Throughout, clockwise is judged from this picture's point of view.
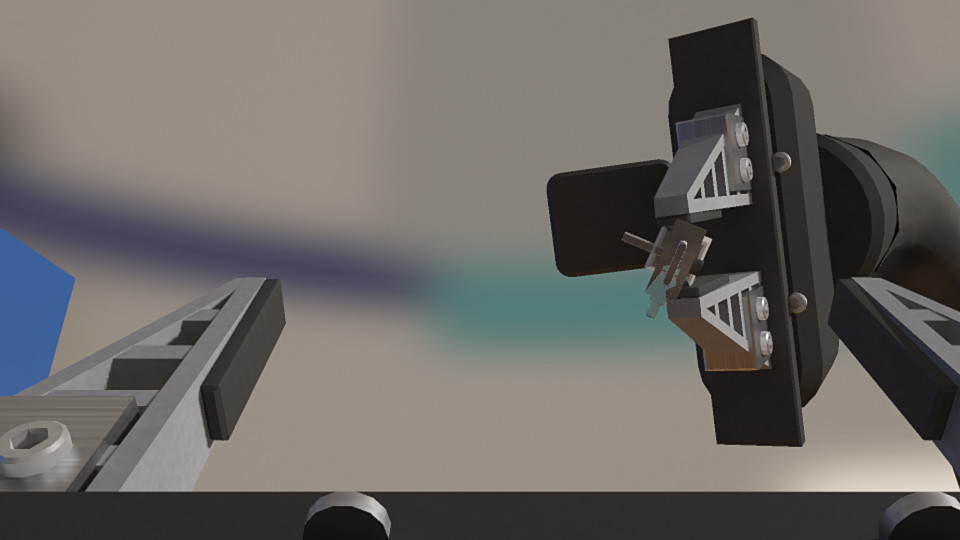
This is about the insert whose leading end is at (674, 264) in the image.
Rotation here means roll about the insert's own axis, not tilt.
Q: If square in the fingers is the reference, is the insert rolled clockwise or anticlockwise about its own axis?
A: Clockwise
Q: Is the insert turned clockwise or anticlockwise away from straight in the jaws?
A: Clockwise
